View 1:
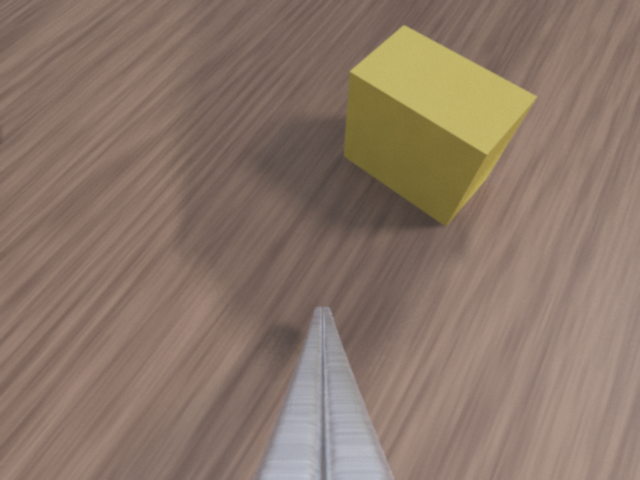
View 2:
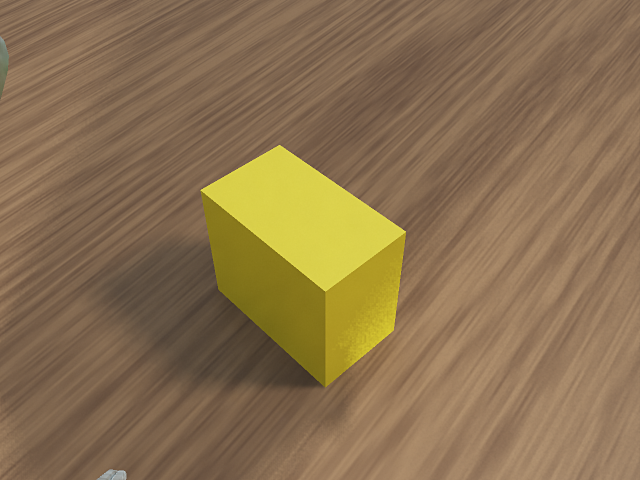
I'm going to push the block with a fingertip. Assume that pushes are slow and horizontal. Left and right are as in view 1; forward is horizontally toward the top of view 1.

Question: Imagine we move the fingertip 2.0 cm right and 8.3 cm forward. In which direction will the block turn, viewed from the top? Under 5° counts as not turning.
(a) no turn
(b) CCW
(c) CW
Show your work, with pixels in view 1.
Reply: The push goes from (322, 315) to (370, 121).
In view 1, it goes mostly up.
The center of mass is at (426, 130). Projected to the push's height, it's at (419, 149).
The push's line passes left of the center of mass.
Pushing up, left of the center of mass, turns it clockwise.
Answer: c

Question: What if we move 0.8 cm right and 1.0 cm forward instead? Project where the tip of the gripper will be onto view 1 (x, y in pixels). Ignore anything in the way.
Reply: (346, 285)

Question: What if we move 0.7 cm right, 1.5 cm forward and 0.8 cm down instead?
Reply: (341, 281)
